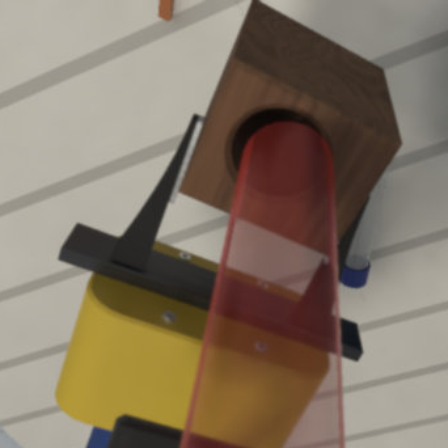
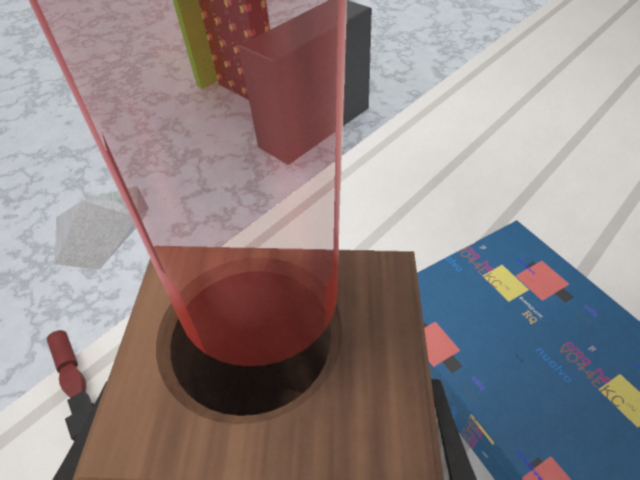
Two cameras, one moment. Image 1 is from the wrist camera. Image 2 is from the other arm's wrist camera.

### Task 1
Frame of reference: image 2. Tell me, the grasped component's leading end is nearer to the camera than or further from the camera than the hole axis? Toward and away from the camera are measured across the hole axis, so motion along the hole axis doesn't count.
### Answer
further

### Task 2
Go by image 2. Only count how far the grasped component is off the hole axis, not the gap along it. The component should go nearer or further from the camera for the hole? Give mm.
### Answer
Nearer, 1.9 mm.

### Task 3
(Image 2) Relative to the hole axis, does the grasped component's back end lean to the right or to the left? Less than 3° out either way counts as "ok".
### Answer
ok

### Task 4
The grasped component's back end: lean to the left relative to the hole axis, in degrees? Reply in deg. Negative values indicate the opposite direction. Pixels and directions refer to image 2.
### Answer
0.2
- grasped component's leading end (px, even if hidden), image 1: (287, 164)
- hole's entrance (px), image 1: (278, 157)
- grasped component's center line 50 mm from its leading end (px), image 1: (279, 262)
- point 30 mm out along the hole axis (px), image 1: (273, 207)
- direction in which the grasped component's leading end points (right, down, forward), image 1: [0.01, -0.65, 0.76]
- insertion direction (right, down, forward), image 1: [0.01, -0.65, 0.76]
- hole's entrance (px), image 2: (250, 329)
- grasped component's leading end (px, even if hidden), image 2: (259, 295)
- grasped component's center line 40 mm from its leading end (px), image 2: (217, 87)
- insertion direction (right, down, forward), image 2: [0.01, 0.65, 0.76]
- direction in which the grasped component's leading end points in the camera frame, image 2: [0.01, 0.65, 0.76]
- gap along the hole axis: 7.3 mm
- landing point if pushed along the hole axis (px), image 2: (263, 317)
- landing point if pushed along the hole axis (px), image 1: (288, 153)

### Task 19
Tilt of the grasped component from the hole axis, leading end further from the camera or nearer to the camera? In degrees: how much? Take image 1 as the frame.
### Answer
0.0°
